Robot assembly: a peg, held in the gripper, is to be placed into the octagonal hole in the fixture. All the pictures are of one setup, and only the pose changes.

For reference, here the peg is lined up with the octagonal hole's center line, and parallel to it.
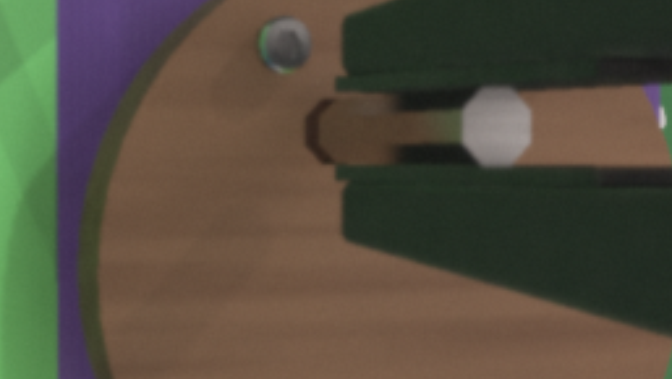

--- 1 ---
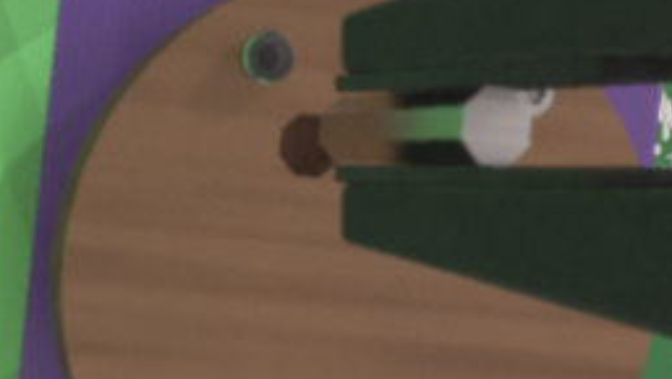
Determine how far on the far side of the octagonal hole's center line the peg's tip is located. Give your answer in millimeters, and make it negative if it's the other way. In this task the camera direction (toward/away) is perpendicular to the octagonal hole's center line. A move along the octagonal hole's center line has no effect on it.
0.6
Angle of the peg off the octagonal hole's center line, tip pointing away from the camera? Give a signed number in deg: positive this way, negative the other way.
-6
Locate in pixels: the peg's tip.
(349, 131)
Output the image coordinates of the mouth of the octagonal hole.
(310, 145)
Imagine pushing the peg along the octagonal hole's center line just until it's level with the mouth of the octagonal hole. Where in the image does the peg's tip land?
(315, 130)

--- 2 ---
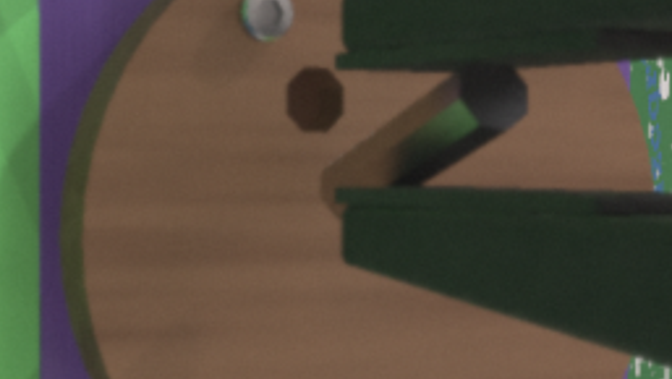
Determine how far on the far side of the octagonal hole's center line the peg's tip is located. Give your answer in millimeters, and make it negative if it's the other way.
0.9
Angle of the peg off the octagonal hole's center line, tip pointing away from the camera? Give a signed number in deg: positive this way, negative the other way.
1
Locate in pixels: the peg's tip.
(350, 190)
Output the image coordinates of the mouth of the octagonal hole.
(315, 99)
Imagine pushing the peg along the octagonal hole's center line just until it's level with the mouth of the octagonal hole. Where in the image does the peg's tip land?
(323, 189)

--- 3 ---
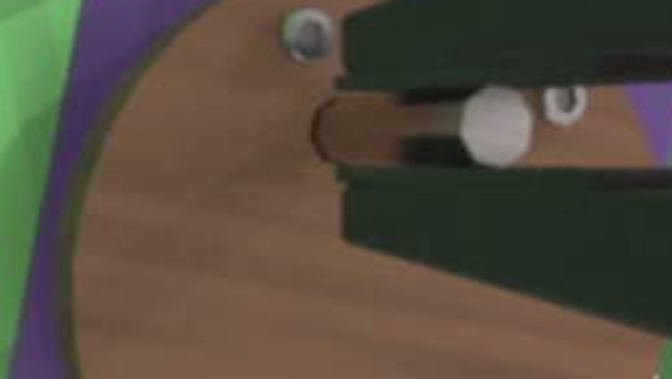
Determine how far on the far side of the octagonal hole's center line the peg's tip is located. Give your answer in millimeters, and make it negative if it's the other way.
0.0
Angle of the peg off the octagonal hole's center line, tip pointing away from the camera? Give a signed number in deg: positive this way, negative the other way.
0
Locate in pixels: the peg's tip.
(349, 131)
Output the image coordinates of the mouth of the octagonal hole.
(340, 131)
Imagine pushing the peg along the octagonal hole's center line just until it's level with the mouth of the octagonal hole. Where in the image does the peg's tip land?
(340, 131)

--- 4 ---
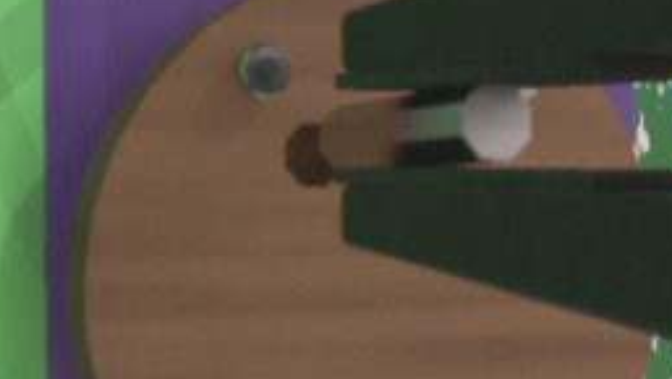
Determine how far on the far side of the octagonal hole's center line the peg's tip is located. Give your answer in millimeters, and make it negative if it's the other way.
0.0
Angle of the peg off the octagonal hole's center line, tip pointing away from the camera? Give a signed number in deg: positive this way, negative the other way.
0
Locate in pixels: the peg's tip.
(349, 139)
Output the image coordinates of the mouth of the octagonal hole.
(314, 154)
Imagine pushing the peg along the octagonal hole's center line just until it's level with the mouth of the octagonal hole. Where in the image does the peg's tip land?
(313, 141)
